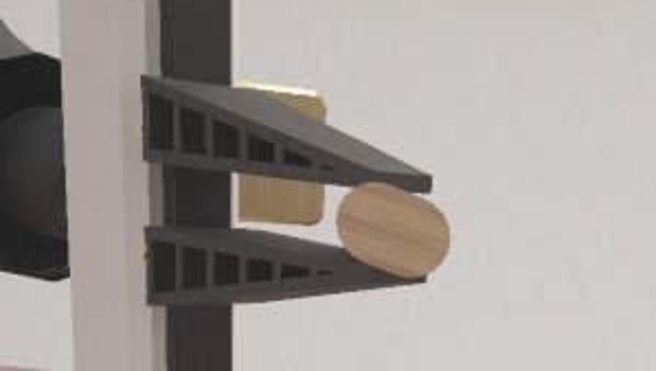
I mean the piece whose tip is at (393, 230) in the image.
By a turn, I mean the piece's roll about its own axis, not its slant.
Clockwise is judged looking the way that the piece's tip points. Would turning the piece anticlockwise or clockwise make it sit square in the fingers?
Clockwise
